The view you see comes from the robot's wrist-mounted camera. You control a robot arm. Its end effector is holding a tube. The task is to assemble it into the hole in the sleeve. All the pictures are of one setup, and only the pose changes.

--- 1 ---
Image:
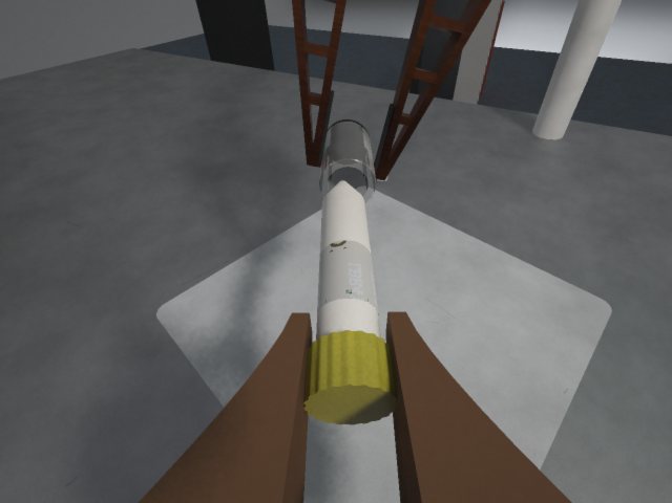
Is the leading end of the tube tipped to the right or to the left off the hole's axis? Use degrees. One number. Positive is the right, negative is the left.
-1
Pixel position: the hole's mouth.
(347, 185)
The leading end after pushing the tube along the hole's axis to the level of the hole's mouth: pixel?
(342, 184)
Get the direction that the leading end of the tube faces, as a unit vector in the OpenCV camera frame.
[-0.02, -0.66, 0.75]
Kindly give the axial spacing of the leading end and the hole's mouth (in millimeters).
0.2

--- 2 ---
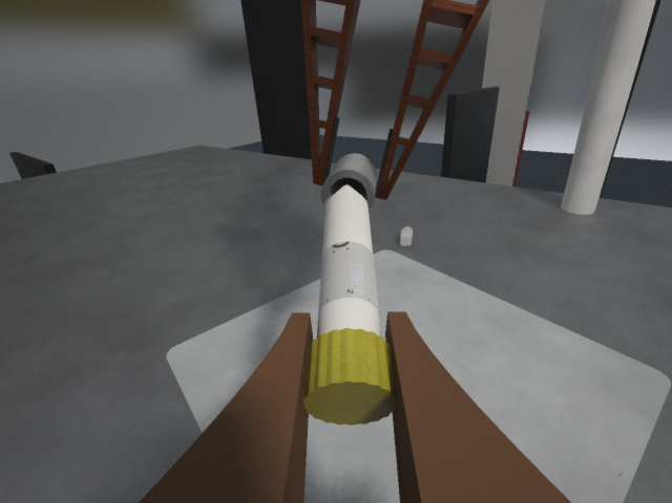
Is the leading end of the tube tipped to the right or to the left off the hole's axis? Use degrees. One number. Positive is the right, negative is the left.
-11
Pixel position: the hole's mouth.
(347, 196)
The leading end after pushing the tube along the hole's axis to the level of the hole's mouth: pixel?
(347, 186)
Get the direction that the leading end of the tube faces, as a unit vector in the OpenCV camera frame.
[0.00, -0.64, 0.77]
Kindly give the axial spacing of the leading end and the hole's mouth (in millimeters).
5.4

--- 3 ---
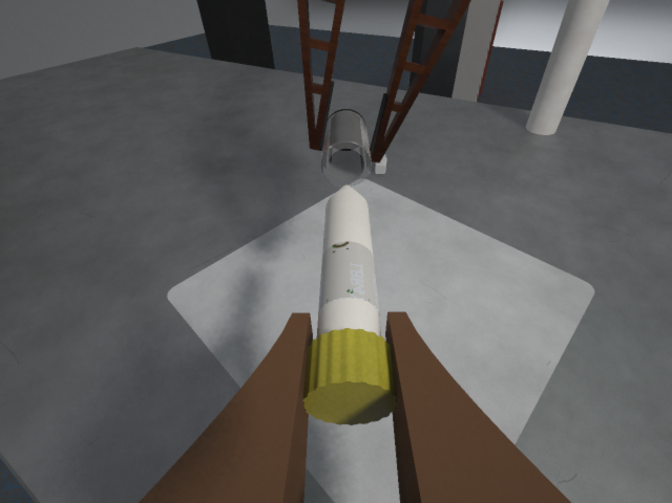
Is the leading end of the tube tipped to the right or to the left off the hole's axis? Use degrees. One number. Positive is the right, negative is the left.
0
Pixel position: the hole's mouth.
(346, 165)
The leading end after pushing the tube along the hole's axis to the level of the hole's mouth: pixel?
(346, 165)
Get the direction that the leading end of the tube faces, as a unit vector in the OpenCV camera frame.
[0.00, -0.64, 0.77]
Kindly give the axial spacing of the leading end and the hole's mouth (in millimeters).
21.9

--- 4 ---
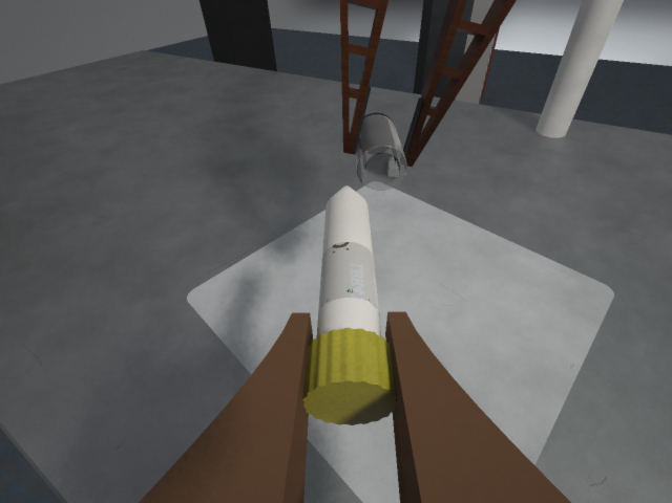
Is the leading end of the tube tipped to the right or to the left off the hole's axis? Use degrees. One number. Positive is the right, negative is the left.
0
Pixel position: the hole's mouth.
(381, 169)
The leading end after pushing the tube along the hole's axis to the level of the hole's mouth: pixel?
(346, 167)
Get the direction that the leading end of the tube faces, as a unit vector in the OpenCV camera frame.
[0.00, -0.63, 0.77]
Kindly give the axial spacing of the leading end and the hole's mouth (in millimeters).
21.6

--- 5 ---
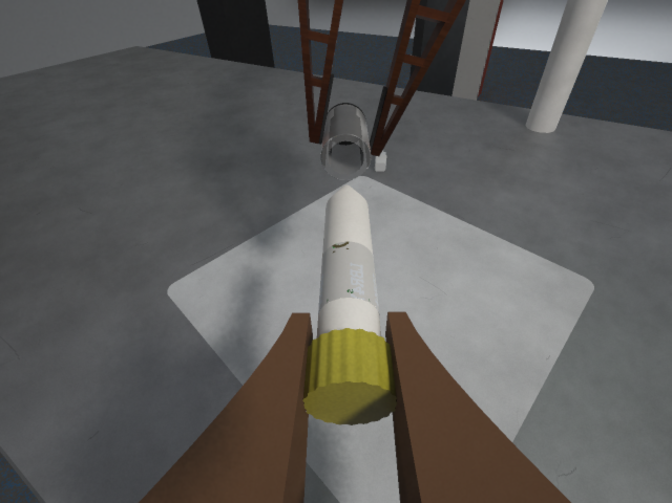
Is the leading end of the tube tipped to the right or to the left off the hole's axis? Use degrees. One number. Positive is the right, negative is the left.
0
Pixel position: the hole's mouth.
(345, 158)
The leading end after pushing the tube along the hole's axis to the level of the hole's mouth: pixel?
(346, 163)
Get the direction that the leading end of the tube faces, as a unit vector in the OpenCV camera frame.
[0.00, -0.64, 0.77]
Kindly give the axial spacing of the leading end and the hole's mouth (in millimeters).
24.3

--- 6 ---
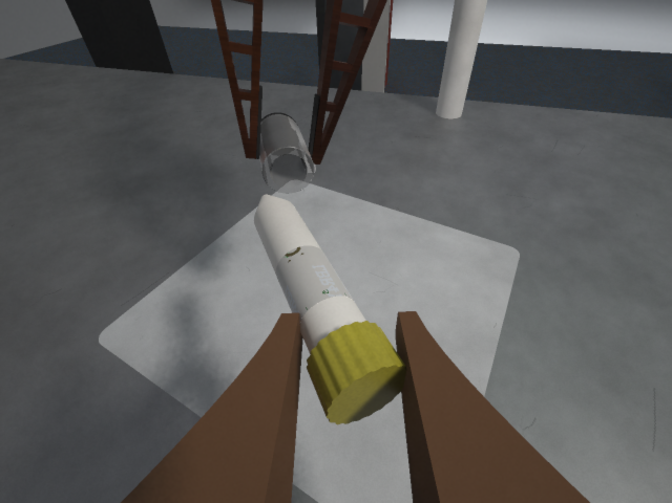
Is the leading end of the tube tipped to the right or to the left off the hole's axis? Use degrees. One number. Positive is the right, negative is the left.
-10
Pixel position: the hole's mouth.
(288, 171)
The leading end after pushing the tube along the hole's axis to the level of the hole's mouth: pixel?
(262, 176)
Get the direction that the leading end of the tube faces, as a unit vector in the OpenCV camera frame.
[-0.42, -0.57, 0.71]
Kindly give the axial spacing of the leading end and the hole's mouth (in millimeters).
19.4

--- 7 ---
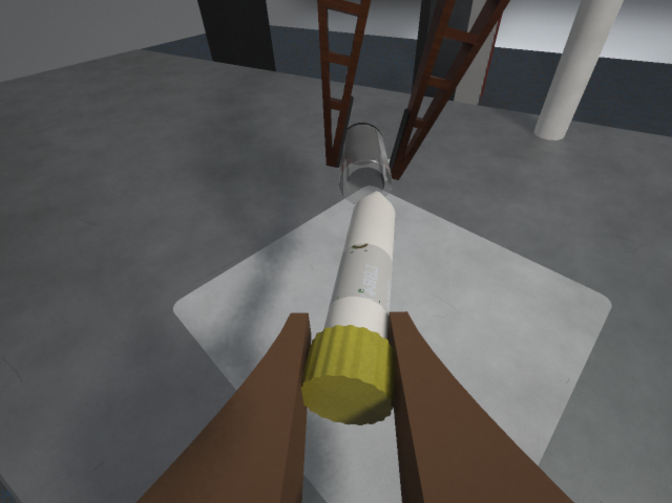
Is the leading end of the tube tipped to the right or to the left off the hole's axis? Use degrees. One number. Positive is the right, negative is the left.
8
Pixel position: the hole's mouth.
(365, 184)
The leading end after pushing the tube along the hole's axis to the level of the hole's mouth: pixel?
(374, 183)
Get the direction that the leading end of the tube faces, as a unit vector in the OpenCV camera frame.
[0.15, -0.60, 0.78]
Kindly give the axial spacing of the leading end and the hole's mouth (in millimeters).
10.6

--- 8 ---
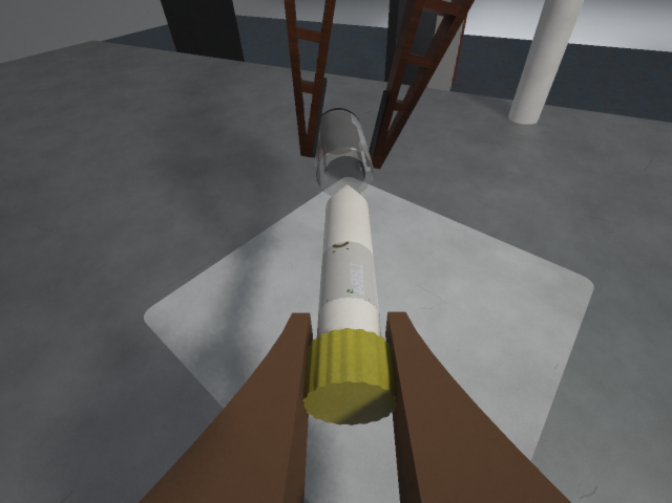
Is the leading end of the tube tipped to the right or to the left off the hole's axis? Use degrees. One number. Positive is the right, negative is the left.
4
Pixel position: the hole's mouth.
(345, 174)
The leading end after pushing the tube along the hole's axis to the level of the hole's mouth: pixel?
(346, 188)
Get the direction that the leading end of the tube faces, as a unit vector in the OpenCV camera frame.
[0.00, -0.64, 0.77]
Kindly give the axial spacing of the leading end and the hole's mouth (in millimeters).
1.0
